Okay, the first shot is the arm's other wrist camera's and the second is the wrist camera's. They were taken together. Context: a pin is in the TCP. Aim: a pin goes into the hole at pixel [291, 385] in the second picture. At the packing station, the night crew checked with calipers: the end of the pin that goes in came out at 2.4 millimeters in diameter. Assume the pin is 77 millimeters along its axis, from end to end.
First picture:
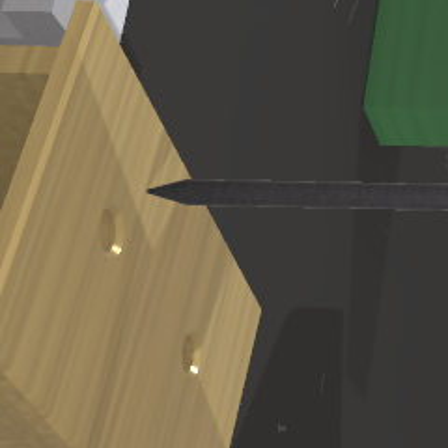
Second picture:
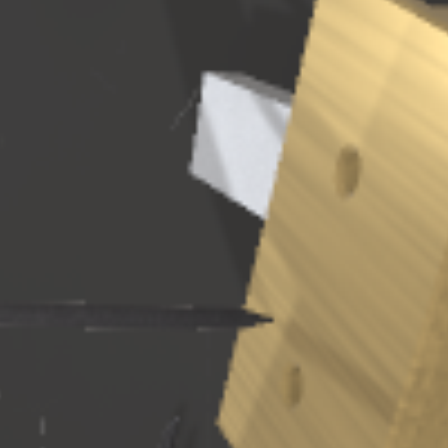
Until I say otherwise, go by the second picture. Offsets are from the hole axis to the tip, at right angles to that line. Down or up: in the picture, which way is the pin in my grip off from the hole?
up

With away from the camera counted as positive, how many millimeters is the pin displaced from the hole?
4.4 mm

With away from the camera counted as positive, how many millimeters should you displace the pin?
-4.4 mm

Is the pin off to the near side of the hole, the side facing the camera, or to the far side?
far
